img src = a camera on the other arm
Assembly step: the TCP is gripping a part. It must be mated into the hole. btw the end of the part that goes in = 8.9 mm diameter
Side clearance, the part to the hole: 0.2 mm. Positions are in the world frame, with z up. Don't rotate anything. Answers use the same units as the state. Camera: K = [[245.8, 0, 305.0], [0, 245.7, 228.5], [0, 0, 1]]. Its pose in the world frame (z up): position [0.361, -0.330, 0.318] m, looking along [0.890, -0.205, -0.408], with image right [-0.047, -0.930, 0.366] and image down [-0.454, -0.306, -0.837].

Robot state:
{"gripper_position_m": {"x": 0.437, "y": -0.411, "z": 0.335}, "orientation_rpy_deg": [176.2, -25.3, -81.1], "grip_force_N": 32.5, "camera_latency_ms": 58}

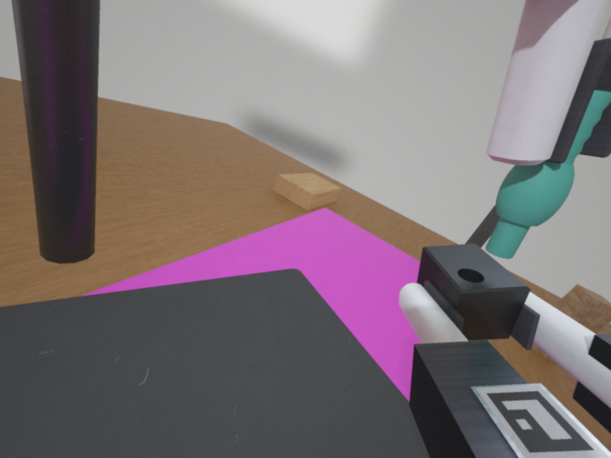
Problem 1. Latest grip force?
32.5 N
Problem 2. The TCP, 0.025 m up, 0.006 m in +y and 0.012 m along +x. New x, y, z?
{"x": 0.449, "y": -0.405, "z": 0.360}
